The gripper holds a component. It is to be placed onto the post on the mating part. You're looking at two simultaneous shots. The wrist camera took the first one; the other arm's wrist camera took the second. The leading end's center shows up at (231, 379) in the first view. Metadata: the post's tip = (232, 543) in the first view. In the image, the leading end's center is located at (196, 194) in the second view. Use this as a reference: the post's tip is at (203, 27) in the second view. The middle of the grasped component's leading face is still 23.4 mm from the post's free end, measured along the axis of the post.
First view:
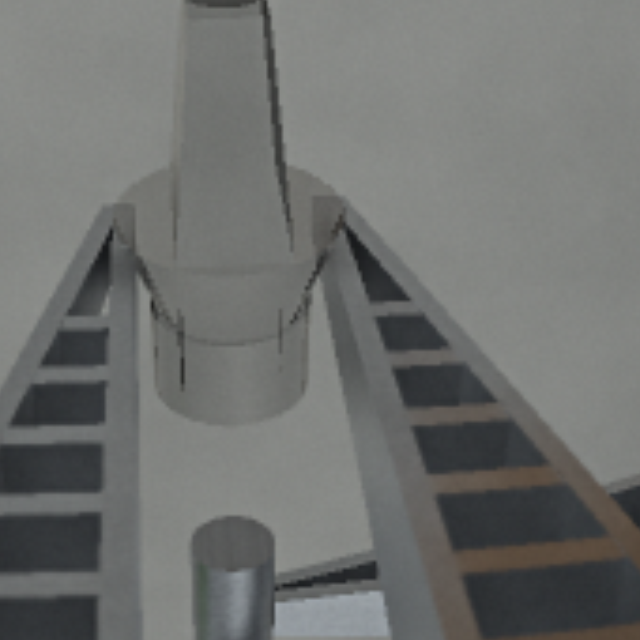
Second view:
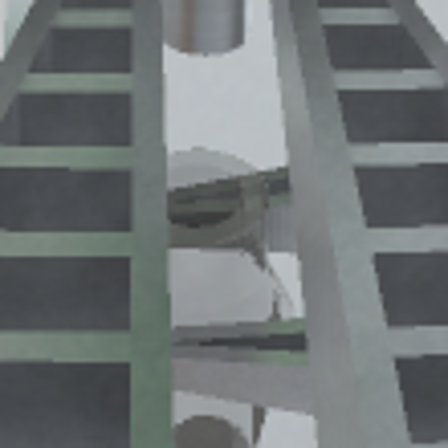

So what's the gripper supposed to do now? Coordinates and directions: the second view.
Swing the component's back end 3 degrees to the left, pivoting on its leading end. Then guide it straight on.
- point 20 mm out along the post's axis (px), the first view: (231, 406)
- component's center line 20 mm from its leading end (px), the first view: (228, 220)
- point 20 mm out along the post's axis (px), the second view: (199, 172)
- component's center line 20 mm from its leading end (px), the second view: (200, 314)
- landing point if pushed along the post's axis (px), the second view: (201, 27)
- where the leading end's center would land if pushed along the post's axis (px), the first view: (232, 541)
